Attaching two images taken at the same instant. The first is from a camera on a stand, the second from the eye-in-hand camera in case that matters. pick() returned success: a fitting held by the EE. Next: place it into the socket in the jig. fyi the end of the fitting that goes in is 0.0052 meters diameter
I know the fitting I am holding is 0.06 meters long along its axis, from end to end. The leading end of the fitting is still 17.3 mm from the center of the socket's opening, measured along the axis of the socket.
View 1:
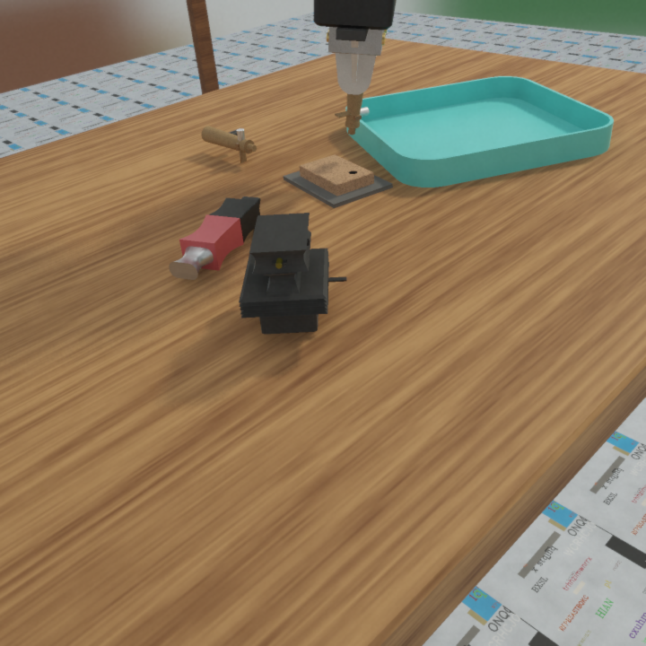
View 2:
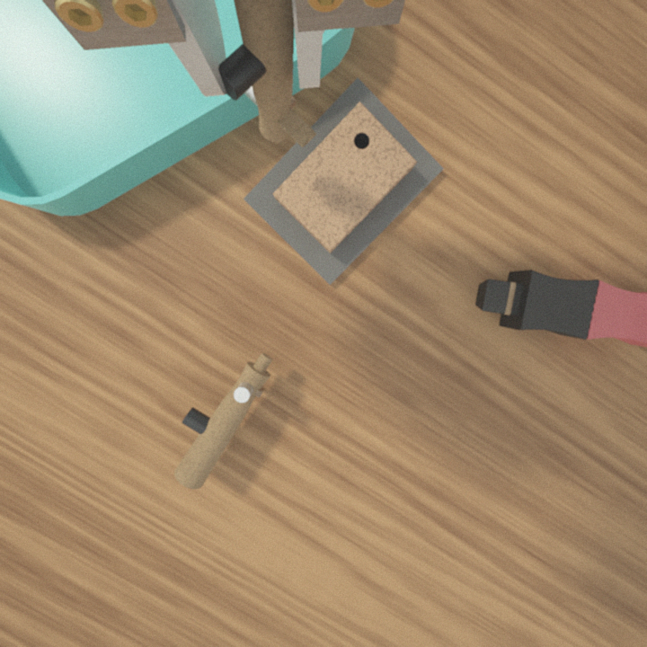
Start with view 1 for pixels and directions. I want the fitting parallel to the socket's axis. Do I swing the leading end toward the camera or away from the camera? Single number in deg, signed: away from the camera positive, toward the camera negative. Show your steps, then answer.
If it were straight, the fitting would be seen about 71° from end-on
It's seen about 66° from end-on
Its upper end leans 71 - 66 = 5° toward the camera, so its leading end points away from the camera
=> -5

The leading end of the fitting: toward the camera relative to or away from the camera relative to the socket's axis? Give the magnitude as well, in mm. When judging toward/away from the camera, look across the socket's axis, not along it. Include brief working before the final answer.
View 1: leading end at [351, 133], socket at [353, 172]
View 2: leading end at [276, 136], socket at [361, 140]
Let g be the gap along the axis, d the offset away from view 1's camera, and s the offset to the right in view 1
s ≈ 0.4 mm
In view 1 it looks 27.9 mm out along the axis: 0.93 g + 0.38 d = 27.9
In view 2 it looks -28.0 mm across the axis (right is positive): -0.89 d - 0.46 s = -28.0
Solving: g = 17.2 mm, d = 31.3 mm
=> 31.3 mm away

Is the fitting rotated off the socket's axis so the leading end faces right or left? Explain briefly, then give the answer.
Leading end at [351, 133]
20 mm back along its center line: [354, 106]
If it were straight, that would be at [350, 105]
The difference has a component of 3.7 px right
At about 1.41 px/mm, that's 3.7 / 1.41 = 2.6 mm
Its upper end leans asin(2.6 / 20) = 7° that way, so its leading end points left
=> Left
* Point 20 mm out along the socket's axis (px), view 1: [351, 144]
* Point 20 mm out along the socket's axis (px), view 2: [369, 116]
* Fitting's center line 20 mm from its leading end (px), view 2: [273, 96]
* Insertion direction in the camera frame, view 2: [-0.02, -0.09, 1.00]
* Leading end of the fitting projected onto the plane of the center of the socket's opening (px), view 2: [281, 155]
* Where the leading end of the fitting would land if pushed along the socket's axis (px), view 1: [352, 156]

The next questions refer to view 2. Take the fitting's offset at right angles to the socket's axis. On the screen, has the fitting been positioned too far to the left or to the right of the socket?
It has been positioned too far to the left.
